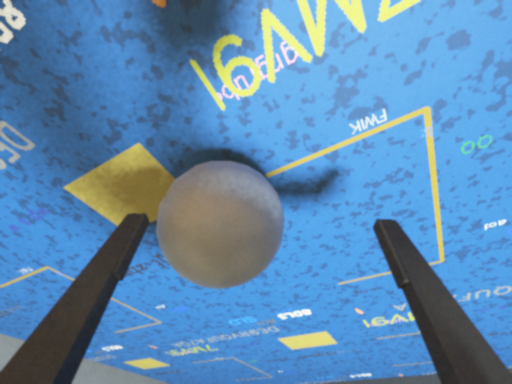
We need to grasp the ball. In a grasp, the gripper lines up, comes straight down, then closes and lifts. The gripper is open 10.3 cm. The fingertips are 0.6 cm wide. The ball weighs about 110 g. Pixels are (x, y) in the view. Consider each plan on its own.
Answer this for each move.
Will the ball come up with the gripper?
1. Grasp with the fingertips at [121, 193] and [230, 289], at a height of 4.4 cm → No.
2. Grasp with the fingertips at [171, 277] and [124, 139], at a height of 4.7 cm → No.
